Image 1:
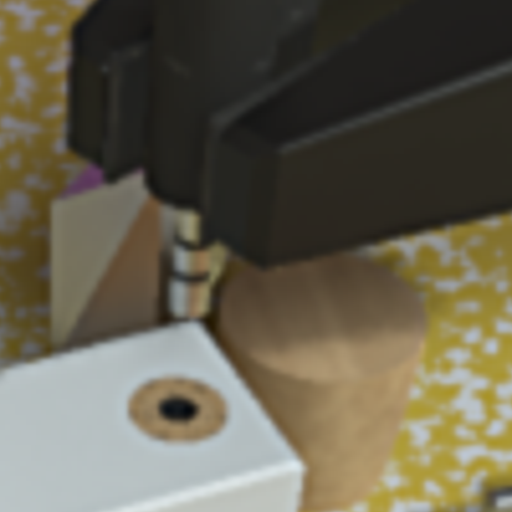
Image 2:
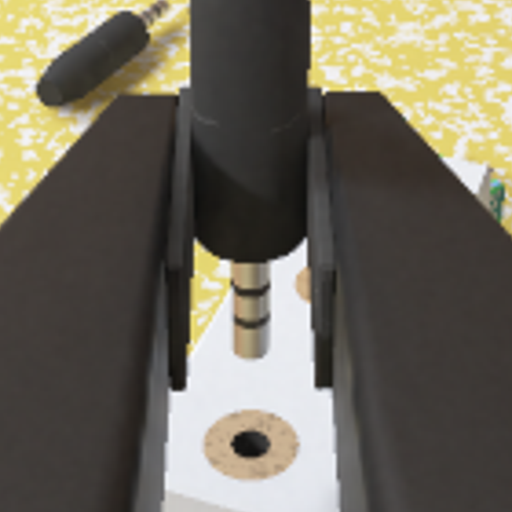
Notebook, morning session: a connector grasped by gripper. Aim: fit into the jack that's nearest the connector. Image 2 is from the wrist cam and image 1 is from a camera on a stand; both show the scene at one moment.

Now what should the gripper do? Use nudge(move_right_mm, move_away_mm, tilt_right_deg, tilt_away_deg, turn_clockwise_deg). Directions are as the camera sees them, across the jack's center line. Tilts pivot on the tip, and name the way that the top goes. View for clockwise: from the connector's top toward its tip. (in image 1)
nudge(0.0, 0.0, 0, 0, 0)
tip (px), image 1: (187, 309)
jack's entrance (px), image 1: (178, 410)
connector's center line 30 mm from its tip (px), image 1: (217, 11)
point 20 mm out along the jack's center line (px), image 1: (195, 233)
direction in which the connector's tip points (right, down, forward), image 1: [-0.02, 0.65, 0.76]
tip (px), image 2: (250, 351)
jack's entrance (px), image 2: (250, 444)
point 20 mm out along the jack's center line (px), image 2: (250, 280)
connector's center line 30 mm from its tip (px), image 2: (250, 72)
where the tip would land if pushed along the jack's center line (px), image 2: (251, 444)
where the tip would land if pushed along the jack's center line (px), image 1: (177, 409)
